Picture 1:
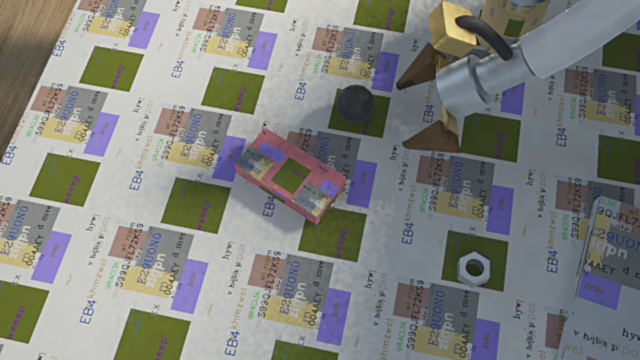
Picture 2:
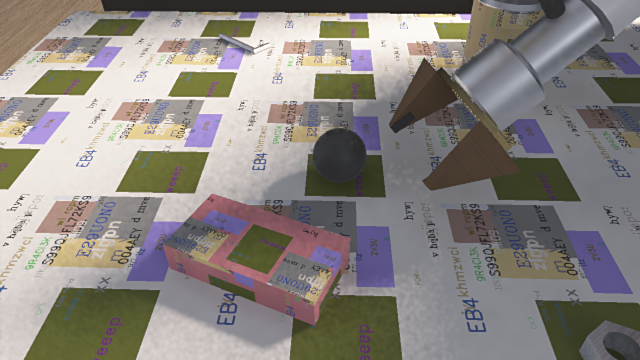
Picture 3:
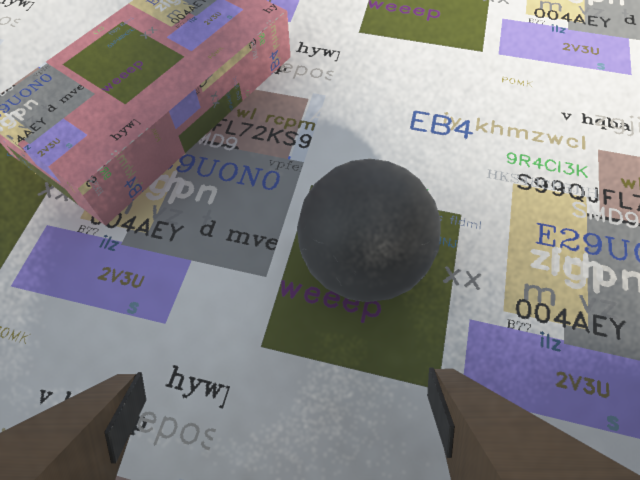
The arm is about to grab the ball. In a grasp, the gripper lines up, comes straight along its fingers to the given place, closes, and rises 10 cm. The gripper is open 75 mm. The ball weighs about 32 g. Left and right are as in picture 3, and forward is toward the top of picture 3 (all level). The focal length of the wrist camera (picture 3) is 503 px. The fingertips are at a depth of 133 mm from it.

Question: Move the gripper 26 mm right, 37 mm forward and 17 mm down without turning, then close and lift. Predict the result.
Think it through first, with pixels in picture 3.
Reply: Open fingertips: (257, 285) and (484, 281)
Their height above the table: 15 mm
Way in: clear.
The fingers overlap it by 14 mm from their tips.
They meet a corner or a slope.
That's too steep for friction to hold.
Answer: It slips out as the fingers close.
